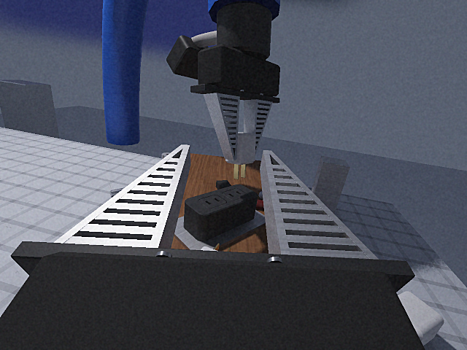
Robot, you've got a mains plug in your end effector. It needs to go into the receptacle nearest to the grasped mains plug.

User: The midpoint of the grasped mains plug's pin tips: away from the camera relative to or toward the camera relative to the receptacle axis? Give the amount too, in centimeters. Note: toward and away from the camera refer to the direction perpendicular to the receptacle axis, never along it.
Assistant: Unclear from this view: probably between 1.30 cm toward and 0.10 cm toward. A closer look or another angle would help.
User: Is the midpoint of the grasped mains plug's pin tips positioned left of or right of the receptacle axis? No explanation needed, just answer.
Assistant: right
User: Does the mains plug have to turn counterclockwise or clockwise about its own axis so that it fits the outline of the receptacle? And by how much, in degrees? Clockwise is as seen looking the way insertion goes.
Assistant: Can't tell exactly from this view: probably between 19° clockwise and 21° counterclockwise. I'd look again from closer, or from another side.
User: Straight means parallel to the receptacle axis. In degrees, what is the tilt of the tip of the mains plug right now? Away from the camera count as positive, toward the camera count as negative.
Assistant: -10°
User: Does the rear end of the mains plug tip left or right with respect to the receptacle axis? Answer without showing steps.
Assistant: left
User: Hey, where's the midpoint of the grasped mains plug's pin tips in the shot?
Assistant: [239, 178]
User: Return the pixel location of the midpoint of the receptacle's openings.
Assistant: [235, 193]
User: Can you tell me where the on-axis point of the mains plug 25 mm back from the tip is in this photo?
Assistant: [240, 157]
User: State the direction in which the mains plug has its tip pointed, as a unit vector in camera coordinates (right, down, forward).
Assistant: [-0.02, 0.98, 0.21]
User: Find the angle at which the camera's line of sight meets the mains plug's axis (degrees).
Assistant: 77
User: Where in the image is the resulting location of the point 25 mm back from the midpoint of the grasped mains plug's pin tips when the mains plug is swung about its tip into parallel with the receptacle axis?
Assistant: [242, 158]
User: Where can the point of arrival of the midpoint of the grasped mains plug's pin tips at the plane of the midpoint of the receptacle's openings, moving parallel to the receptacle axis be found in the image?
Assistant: [237, 195]
